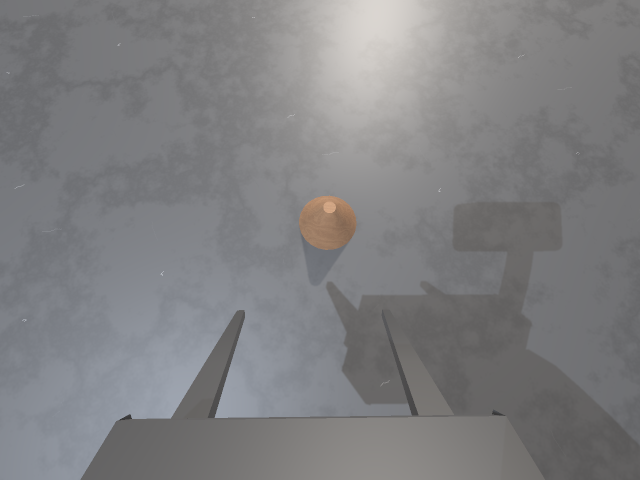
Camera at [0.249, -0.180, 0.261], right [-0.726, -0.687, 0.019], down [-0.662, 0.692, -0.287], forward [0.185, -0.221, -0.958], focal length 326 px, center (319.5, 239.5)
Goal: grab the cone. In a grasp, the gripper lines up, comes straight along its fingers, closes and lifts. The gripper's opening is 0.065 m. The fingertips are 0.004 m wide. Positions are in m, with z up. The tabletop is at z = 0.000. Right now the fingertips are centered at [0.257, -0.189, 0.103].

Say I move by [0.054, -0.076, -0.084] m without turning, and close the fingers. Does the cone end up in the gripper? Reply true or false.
false

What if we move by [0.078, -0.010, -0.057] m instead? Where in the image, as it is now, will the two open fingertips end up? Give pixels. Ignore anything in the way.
[194, 229] and [289, 229]

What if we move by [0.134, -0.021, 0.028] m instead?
[73, 80] and [210, 81]

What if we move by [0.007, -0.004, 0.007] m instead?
[237, 295] and [378, 294]

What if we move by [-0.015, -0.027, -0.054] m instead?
[309, 304] and [410, 303]
